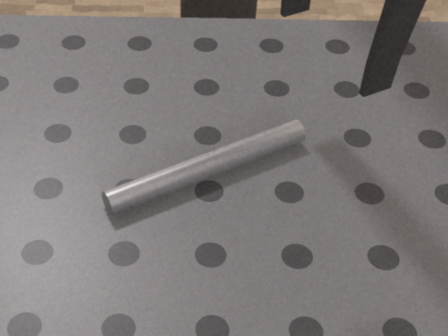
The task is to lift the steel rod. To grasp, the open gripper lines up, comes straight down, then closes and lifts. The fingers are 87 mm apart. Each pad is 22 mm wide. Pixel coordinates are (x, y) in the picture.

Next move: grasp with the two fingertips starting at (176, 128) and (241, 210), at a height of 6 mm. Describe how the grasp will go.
It's held firmly, and lifts cleanly.
